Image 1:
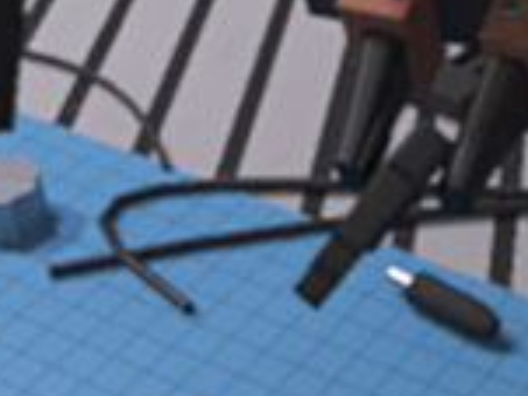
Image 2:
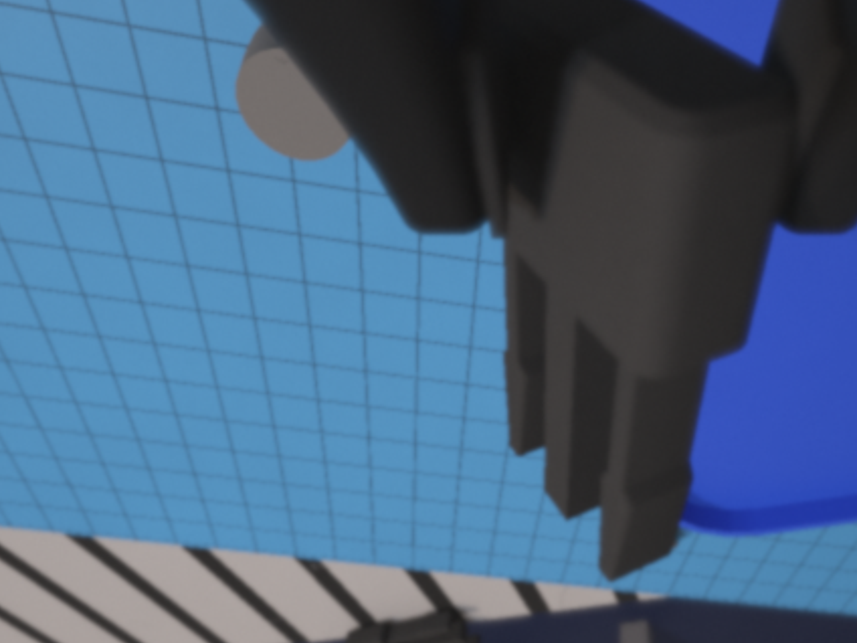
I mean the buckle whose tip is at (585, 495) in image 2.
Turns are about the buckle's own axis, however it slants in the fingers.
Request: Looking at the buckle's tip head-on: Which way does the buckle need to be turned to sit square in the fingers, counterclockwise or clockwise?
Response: Counterclockwise

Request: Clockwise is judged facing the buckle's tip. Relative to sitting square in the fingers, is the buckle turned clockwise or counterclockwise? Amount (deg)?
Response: Clockwise, 30 degrees

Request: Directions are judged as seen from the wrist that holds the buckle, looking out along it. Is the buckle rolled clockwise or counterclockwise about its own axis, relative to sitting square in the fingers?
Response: Counterclockwise

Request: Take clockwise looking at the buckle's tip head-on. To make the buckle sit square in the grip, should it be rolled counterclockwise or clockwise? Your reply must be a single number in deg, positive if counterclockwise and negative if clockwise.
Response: 30

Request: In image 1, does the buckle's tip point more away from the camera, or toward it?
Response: Toward
